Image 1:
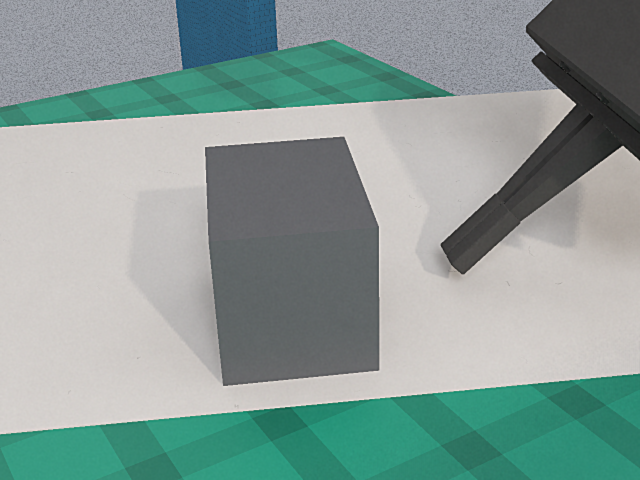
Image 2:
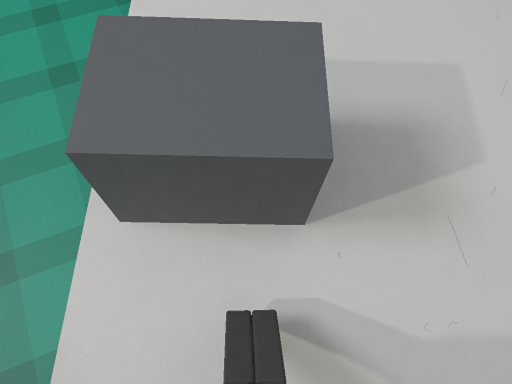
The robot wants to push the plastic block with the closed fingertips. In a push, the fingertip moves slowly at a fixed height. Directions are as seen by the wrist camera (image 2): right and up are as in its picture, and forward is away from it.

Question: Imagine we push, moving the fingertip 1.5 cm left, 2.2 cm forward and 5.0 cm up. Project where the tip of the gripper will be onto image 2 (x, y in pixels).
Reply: [213, 174]

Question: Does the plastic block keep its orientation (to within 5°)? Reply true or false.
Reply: true
